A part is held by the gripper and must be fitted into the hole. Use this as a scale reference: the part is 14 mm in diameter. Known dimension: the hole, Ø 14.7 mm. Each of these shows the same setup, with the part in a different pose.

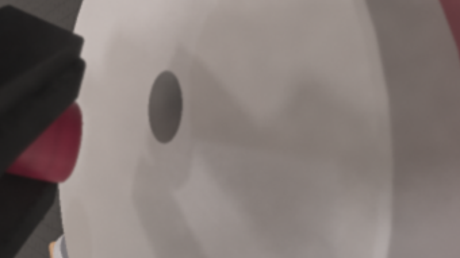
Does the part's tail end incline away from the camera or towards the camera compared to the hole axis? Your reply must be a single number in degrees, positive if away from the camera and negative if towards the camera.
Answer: +2

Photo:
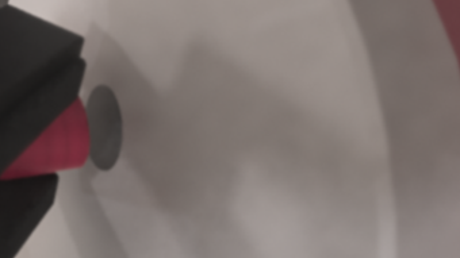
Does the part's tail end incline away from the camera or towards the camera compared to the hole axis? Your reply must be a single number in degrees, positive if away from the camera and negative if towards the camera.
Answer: +4

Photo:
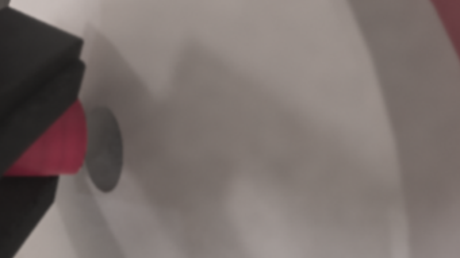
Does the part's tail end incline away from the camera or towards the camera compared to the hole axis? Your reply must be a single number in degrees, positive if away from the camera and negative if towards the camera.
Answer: +4

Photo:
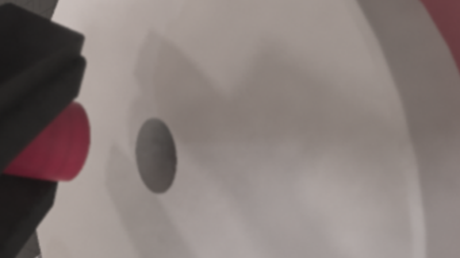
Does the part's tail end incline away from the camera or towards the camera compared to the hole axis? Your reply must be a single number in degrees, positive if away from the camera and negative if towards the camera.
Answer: -7

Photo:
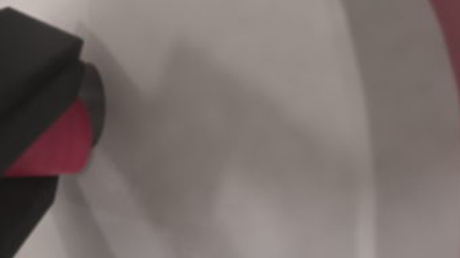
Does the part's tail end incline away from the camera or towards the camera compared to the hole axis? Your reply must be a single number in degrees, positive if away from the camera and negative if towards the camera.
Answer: -3

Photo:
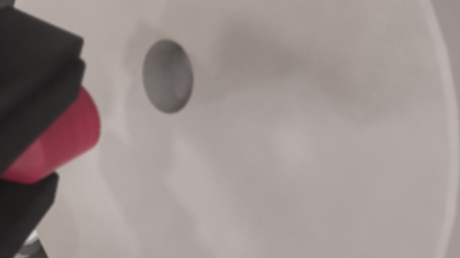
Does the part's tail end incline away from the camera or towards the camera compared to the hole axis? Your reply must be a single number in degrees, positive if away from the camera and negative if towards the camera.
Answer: -10

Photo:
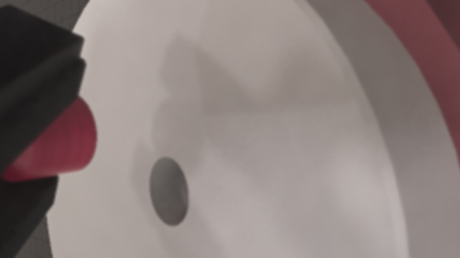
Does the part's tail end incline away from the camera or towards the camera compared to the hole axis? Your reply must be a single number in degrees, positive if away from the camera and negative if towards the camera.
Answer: -18

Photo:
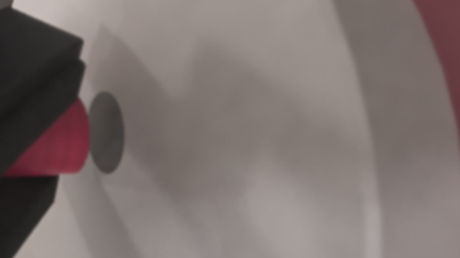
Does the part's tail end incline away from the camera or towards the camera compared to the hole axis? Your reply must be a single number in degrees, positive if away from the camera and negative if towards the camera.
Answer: 0
